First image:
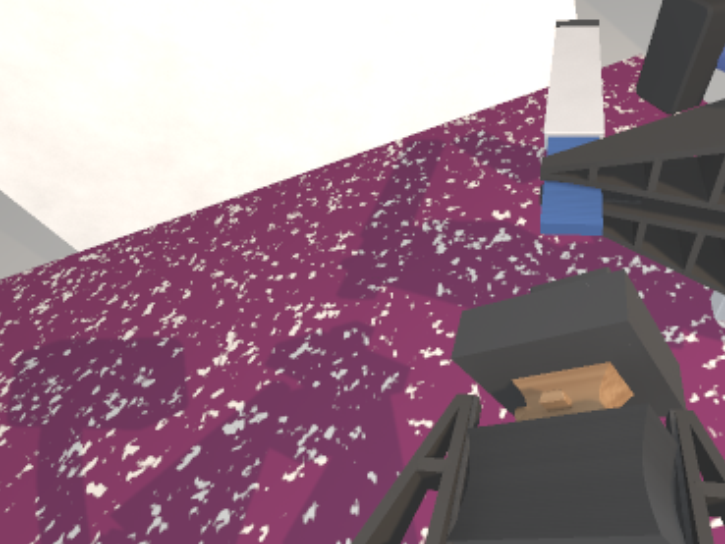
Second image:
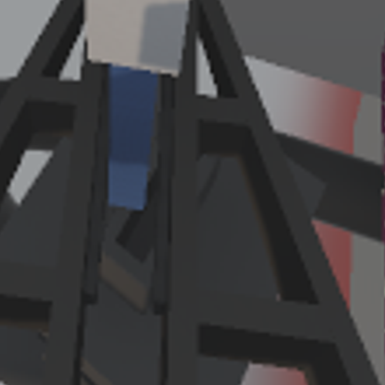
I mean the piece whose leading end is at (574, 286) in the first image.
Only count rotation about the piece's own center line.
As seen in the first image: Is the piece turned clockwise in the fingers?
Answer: No
